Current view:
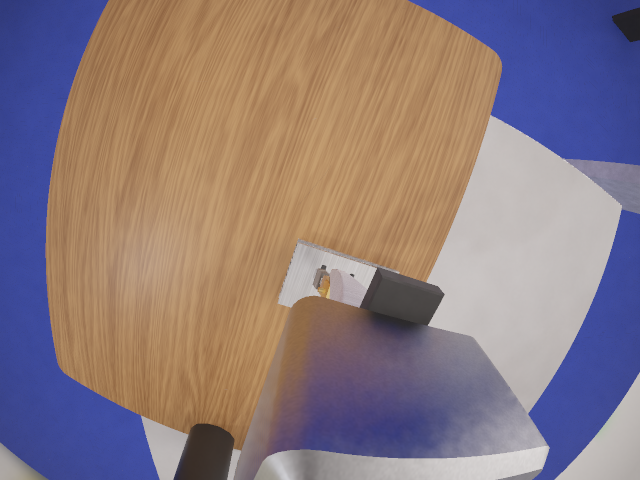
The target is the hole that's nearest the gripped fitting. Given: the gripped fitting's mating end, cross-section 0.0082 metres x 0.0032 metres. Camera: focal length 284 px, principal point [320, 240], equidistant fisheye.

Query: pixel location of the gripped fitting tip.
[315, 273]
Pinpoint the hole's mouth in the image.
[322, 270]
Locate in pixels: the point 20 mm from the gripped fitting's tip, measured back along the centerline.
[321, 280]
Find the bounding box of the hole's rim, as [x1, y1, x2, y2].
[319, 265, 326, 275]
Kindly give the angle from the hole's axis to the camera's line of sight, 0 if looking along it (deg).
21.1
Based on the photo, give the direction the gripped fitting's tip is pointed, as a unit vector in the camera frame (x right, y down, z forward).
[-0.22, -0.15, 0.96]
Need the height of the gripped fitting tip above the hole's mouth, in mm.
11.5
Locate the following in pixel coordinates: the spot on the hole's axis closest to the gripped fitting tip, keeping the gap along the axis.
[323, 275]
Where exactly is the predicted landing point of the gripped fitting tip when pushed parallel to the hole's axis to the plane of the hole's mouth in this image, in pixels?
[315, 268]
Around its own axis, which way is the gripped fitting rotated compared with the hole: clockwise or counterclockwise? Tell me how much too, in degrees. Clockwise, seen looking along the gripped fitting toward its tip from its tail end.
0.6 degrees counterclockwise
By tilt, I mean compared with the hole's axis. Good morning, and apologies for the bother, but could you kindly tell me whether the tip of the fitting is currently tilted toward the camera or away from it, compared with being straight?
Away
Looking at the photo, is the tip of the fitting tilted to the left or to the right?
To the left.
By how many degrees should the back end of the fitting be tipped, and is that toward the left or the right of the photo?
9.8°, toward the left.
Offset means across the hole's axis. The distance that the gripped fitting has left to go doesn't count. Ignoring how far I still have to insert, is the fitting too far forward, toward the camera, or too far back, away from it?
It's too far forward.
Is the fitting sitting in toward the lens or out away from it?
in
